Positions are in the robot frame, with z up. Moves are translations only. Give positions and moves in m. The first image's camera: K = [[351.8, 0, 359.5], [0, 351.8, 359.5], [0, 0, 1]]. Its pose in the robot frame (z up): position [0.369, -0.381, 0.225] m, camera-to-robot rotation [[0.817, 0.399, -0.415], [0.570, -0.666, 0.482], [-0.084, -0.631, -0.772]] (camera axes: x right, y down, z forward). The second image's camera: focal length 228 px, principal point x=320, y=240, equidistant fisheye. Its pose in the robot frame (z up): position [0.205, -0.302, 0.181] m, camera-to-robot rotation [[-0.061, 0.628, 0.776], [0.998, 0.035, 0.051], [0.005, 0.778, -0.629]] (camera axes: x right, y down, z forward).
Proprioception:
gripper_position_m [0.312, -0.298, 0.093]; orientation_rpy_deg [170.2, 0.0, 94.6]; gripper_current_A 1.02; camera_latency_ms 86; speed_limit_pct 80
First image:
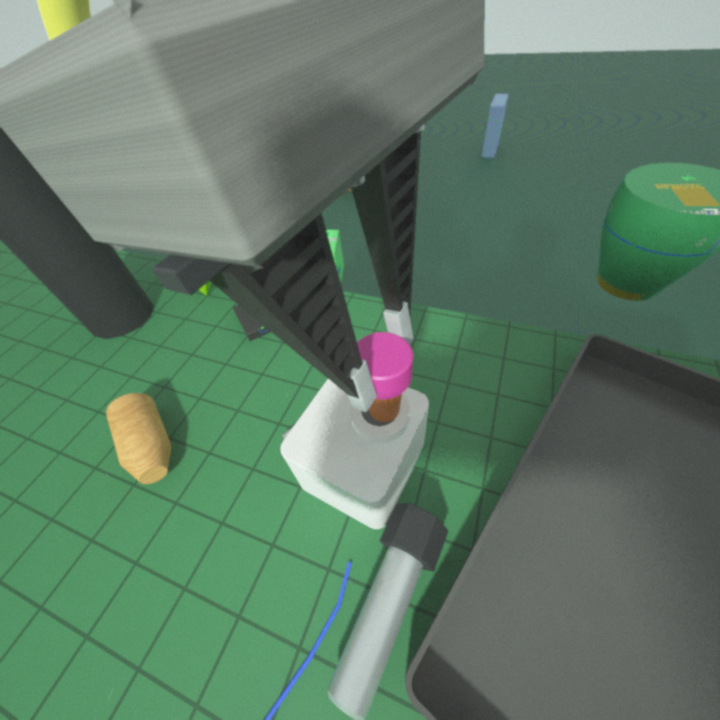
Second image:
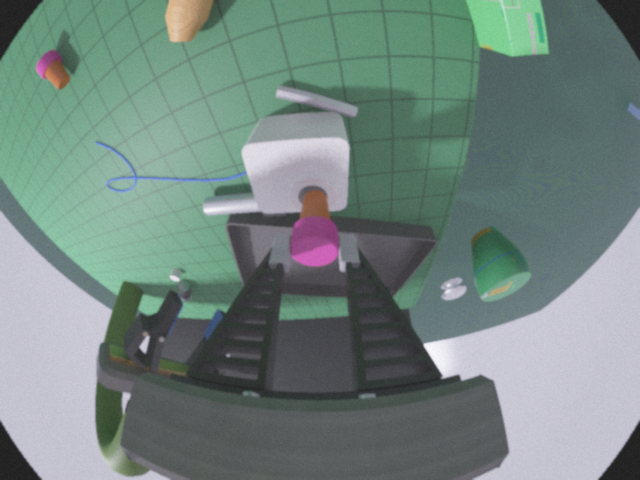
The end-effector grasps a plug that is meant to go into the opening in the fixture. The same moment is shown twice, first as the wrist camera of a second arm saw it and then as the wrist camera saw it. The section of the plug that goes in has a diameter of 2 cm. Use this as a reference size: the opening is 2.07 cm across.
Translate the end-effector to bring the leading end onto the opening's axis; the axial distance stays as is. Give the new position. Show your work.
Now at [0.312, -0.298, 0.093]
Move by [-0.002, -0.002, 0.000]
x: 0.312 - 0.002 = 0.310
y: -0.298 - 0.002 = -0.300
z: 0.093 + 0.000 = 0.093
So: [0.310, -0.300, 0.093]

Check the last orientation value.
[170.2, 0.0, 94.6]
